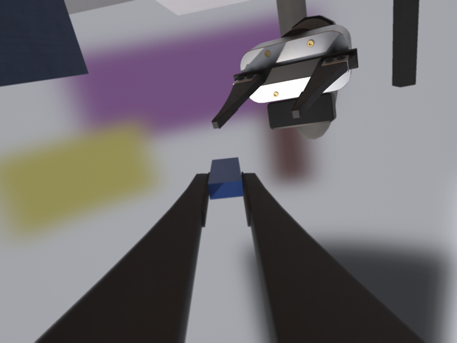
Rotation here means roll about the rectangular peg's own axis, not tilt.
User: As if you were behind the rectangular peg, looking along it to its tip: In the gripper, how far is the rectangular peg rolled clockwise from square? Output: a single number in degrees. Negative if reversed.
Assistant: -6

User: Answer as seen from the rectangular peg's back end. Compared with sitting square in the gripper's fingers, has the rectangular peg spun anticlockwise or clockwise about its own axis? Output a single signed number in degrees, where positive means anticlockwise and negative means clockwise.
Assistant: +6

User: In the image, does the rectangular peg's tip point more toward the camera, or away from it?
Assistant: away
